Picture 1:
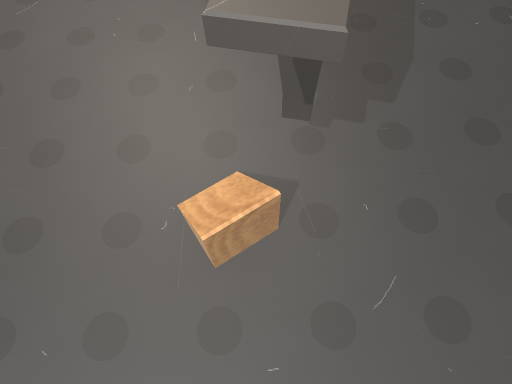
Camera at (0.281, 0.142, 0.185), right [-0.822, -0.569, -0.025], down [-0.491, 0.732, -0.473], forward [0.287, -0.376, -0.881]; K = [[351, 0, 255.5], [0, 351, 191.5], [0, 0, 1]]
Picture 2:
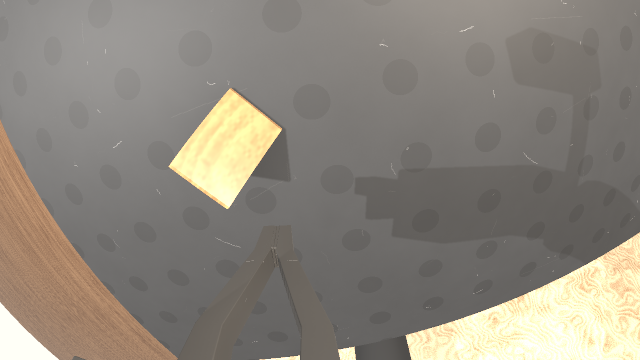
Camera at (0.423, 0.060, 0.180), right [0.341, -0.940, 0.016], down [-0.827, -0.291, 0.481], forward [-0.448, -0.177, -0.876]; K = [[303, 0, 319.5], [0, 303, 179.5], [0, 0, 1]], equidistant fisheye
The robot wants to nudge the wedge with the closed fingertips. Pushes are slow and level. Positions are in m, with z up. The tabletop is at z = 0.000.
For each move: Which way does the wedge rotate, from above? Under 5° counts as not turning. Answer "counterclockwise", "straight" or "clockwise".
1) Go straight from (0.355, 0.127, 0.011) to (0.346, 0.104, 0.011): straight
